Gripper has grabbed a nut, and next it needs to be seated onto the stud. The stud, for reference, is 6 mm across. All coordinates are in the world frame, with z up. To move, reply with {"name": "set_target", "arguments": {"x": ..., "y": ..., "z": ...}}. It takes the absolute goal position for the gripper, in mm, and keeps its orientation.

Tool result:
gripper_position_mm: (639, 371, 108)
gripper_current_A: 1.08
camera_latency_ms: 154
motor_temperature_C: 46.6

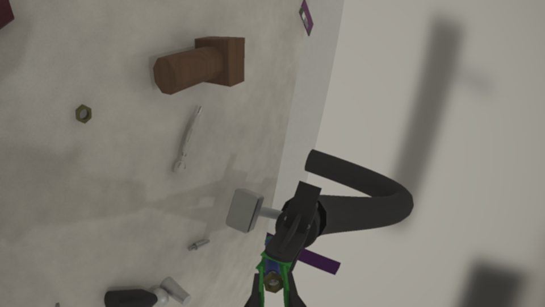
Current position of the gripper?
(639, 371, 108)

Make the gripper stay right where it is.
{"name": "set_target", "arguments": {"x": 639, "y": 371, "z": 108}}
